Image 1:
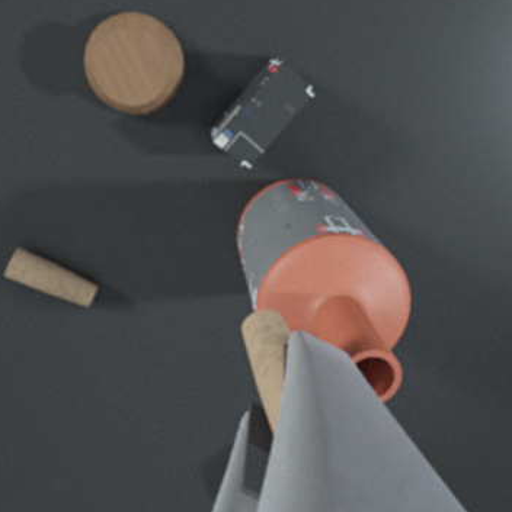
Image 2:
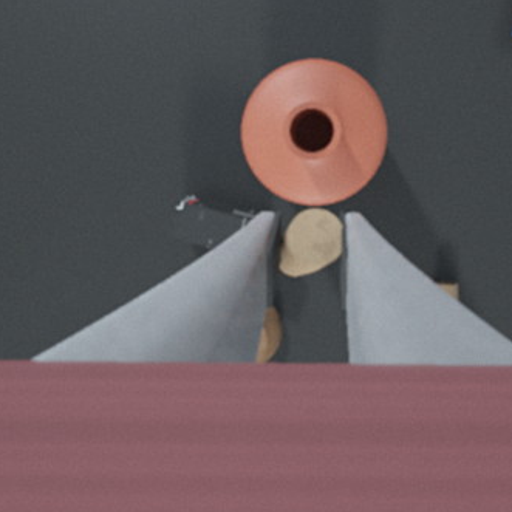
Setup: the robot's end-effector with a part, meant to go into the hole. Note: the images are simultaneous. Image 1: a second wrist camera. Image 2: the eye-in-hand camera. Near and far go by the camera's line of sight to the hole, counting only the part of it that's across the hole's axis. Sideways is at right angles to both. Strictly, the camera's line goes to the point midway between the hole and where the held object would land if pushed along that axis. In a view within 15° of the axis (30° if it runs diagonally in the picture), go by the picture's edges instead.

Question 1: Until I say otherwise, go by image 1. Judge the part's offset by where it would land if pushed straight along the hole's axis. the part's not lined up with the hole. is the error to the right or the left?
to the left
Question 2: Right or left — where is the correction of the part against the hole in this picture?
Right
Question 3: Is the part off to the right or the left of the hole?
It's off to the left.
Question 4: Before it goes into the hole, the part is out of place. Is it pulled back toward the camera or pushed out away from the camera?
Pulled back
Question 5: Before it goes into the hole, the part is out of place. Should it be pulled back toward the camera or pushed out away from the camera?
Pushed out
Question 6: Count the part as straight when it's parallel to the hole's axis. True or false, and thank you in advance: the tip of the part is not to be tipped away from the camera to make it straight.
False
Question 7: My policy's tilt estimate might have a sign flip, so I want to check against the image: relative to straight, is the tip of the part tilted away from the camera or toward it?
The tip is tilted toward the camera.
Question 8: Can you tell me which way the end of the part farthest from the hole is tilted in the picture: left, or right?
Right
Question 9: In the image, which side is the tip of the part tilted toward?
Left
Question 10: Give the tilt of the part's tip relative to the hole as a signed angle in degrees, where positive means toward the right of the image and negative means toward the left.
-3°
